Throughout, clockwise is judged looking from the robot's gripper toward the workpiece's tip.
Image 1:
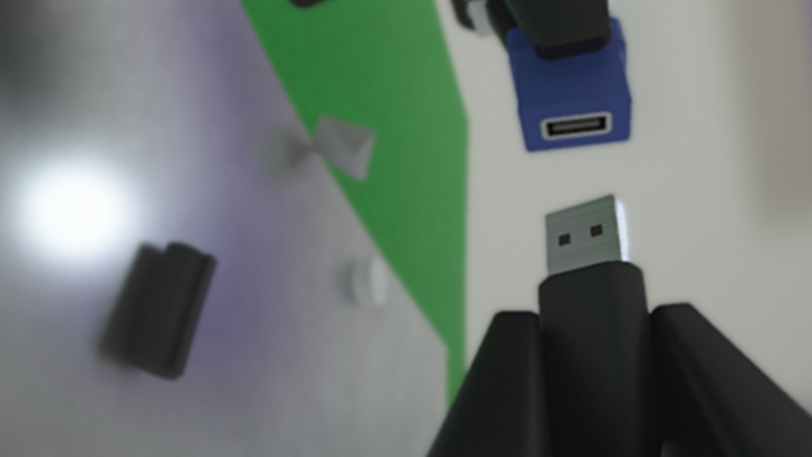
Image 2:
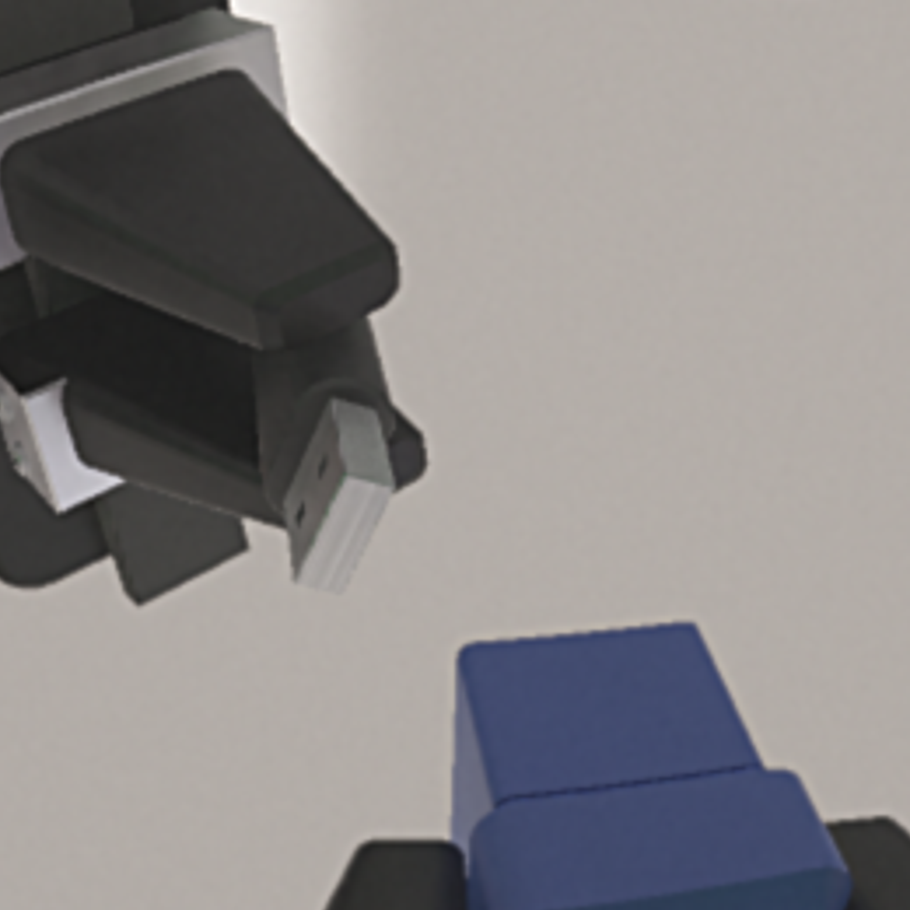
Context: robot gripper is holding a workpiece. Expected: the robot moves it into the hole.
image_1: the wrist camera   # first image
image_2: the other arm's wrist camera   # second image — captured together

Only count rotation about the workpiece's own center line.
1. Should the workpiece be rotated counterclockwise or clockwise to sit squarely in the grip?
Clockwise

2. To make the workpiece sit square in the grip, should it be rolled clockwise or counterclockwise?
Clockwise

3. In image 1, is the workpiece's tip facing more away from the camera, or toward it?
Away
